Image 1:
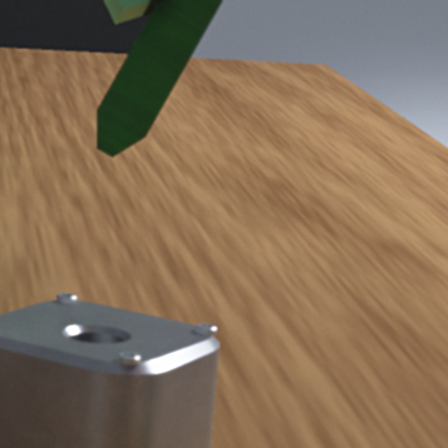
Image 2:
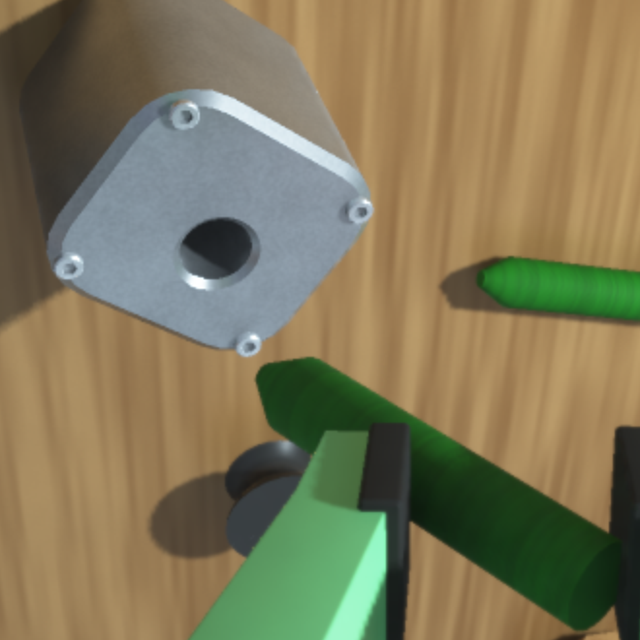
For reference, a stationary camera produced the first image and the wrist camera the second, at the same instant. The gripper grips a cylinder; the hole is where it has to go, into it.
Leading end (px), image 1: [104, 153]
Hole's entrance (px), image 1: [97, 334]
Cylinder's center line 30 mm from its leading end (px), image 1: [174, 29]
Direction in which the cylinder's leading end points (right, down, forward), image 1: [-0.49, 0.87, 0.09]
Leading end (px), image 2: [265, 375]
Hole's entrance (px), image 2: [217, 254]
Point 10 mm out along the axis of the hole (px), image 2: [229, 288]
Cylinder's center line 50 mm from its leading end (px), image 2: [522, 537]
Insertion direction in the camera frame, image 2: [-0.34, -0.58, 0.74]
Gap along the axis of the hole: 39 mm
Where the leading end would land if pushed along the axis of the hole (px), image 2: [213, 228]
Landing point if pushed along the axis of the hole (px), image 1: [92, 327]
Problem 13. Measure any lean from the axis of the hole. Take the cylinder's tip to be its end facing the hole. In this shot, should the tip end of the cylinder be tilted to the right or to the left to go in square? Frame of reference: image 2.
It should be tilted to the right.
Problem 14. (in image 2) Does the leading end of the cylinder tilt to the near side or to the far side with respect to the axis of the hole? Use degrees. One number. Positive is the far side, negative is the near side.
0
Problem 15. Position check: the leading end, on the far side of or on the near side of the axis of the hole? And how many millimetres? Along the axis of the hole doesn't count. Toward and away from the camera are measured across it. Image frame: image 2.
Near side, 5 mm
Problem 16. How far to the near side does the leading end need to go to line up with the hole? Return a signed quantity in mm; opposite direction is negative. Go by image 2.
-5
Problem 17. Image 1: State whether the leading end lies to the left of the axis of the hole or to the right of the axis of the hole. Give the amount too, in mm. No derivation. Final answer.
Left, 1 mm
